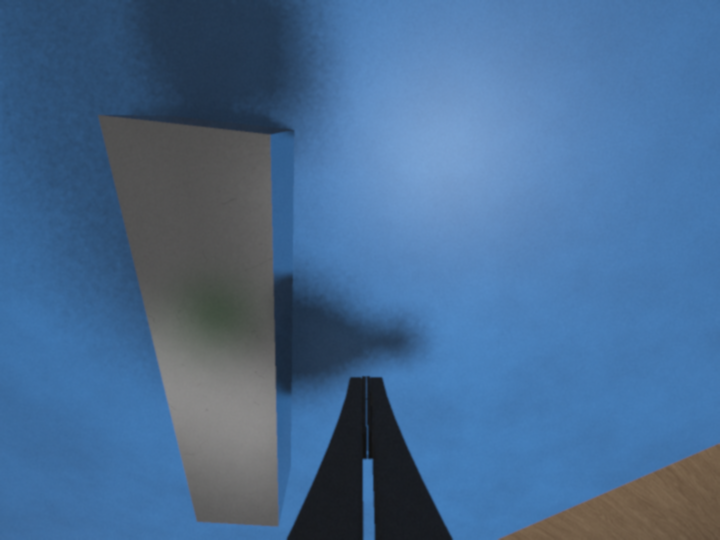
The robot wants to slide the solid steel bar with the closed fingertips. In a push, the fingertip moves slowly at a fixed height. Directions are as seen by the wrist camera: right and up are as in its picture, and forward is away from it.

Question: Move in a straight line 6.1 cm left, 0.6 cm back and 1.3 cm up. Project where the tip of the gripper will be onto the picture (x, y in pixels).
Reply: (210, 361)

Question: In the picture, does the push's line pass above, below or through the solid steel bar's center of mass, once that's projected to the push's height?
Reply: Above it

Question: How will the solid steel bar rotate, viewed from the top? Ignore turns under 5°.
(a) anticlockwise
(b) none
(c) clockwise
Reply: a

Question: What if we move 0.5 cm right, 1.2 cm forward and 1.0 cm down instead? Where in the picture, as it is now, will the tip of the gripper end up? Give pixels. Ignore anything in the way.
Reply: (376, 400)
